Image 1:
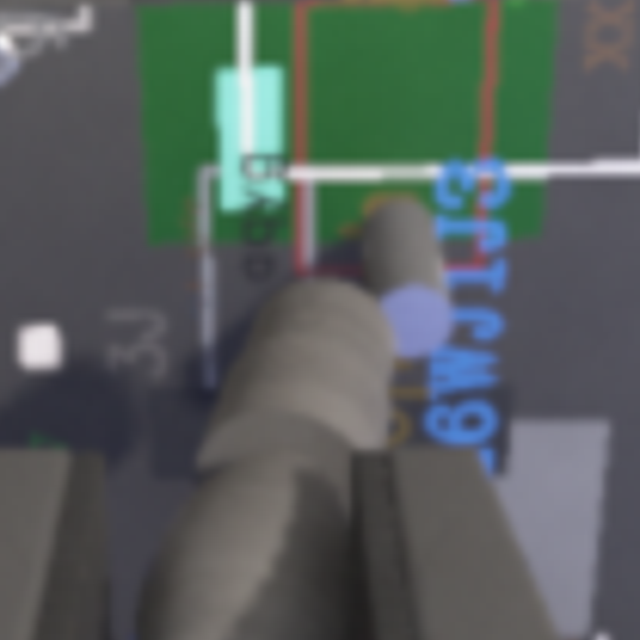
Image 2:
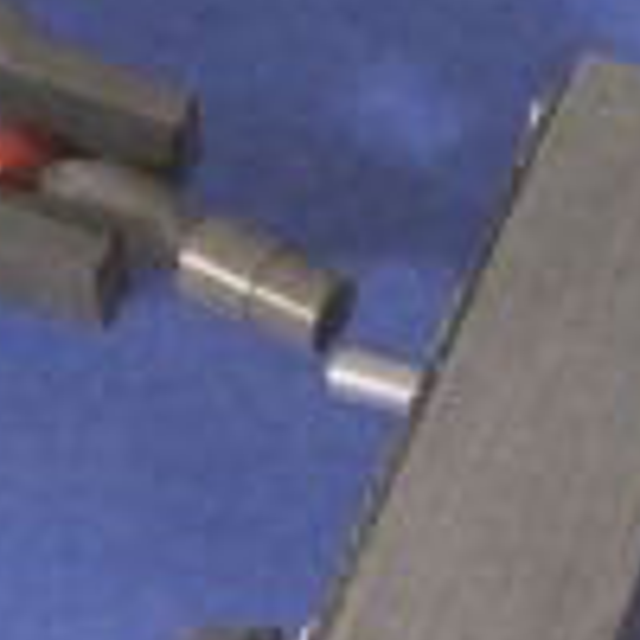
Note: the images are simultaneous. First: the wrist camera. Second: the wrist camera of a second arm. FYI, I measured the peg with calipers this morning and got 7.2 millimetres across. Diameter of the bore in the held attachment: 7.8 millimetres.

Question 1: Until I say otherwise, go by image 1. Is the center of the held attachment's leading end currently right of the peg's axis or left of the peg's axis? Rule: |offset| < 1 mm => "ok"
left
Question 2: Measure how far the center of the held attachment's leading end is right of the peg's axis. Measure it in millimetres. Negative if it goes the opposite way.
-8
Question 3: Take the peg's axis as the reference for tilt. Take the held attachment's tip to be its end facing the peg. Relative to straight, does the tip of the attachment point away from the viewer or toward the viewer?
away
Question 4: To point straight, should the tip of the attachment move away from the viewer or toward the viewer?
toward
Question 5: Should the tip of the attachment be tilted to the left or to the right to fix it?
The tip should be tilted to the left.
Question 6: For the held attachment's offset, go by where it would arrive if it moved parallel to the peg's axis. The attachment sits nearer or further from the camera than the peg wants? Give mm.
Nearer, 1 mm.
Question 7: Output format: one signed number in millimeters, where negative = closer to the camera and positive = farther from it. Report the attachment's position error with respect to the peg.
-1
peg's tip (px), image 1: [413, 321]
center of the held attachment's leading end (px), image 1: [324, 341]
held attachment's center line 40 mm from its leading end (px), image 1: [247, 612]
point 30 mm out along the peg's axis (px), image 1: [442, 512]
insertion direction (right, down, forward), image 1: [0.03, -0.52, 0.86]
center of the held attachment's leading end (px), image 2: [334, 316]
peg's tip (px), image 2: [338, 369]
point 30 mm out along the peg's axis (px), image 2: [155, 315]
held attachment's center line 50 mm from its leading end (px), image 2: [72, 192]
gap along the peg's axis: 4 mm
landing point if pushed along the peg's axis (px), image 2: [359, 323]
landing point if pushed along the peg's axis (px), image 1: [322, 320]
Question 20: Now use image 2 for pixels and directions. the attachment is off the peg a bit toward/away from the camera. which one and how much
away, 4 mm
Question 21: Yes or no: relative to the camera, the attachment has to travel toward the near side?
Yes
